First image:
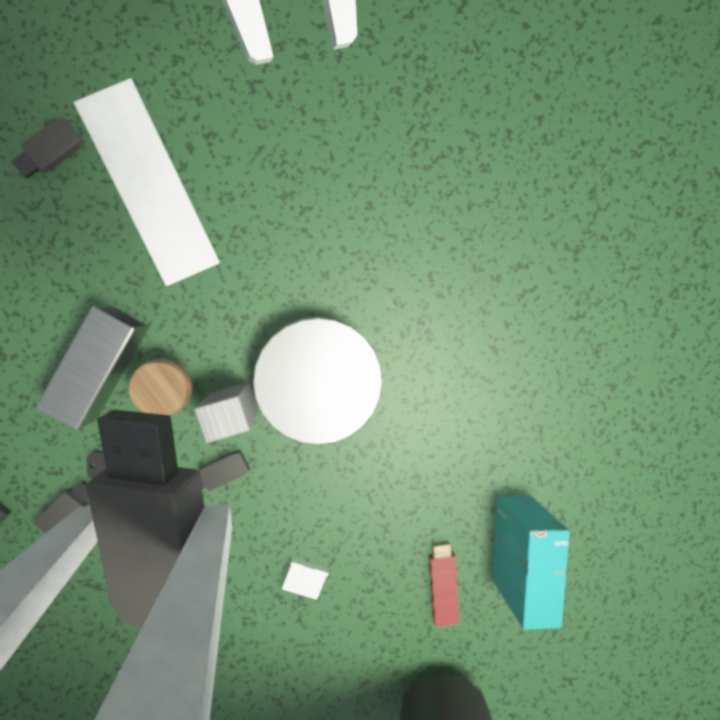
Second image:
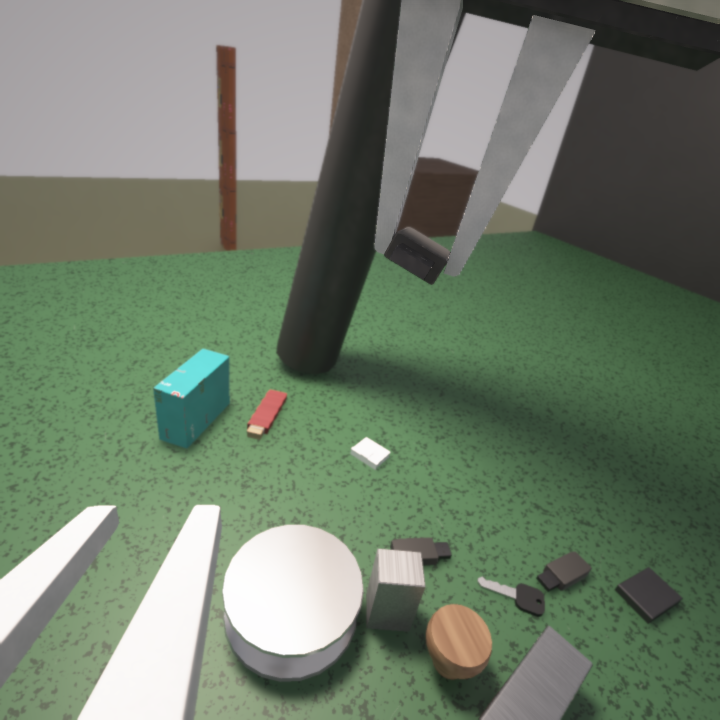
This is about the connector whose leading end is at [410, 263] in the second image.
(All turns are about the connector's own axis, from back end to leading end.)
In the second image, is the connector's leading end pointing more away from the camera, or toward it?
toward

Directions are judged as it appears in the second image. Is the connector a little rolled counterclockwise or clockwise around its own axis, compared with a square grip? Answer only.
clockwise

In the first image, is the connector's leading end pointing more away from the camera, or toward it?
toward

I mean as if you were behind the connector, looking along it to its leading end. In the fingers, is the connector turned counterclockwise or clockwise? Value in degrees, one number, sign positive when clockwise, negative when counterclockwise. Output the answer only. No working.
-13
